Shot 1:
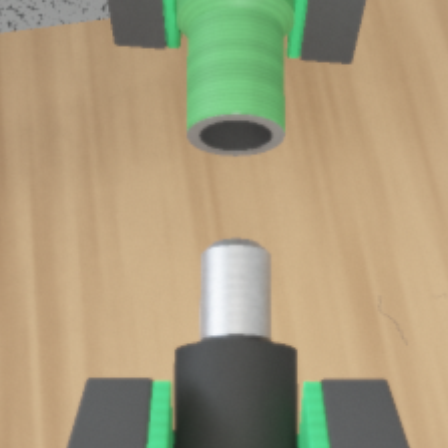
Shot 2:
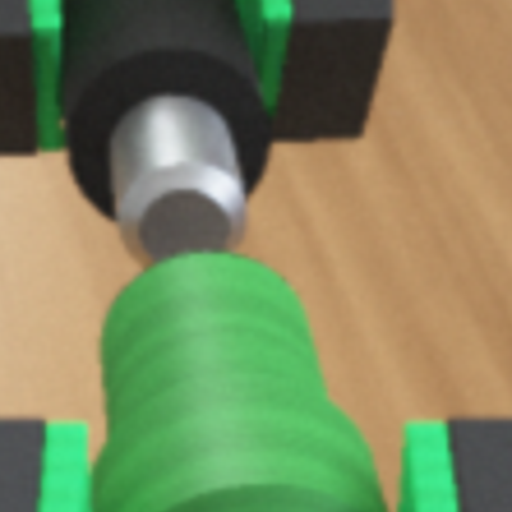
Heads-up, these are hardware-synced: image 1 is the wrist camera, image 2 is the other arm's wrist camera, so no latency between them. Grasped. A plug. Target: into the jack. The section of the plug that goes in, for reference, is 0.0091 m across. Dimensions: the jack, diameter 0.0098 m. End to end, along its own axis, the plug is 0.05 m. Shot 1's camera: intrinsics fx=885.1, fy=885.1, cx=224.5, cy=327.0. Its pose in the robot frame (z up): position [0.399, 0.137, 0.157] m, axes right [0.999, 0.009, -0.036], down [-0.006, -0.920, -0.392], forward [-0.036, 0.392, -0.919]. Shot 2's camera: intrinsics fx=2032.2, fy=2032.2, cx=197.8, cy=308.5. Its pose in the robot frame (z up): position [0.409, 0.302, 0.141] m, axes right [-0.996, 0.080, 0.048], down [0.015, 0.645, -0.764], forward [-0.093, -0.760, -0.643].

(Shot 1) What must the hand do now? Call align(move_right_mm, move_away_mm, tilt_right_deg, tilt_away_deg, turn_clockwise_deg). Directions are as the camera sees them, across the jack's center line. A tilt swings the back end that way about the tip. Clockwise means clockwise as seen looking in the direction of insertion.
align(0.0, 0.0, 0, 0, 0)
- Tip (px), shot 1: (235, 246)
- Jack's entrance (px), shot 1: (235, 136)
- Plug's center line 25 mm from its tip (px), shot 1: (235, 439)
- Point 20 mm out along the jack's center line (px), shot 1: (235, 280)
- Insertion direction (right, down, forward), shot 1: [0.00, -0.98, 0.22]
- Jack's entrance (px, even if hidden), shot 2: (204, 343)
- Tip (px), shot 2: (184, 229)
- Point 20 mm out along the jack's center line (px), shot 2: (179, 200)
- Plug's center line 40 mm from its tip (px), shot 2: (146, 16)
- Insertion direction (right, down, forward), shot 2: [0.09, 0.49, -0.87]
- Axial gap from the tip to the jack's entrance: 15.4 mm
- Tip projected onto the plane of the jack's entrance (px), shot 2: (204, 343)
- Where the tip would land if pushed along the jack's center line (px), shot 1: (235, 136)

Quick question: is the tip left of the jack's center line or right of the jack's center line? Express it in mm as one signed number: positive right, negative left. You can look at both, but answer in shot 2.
0.0
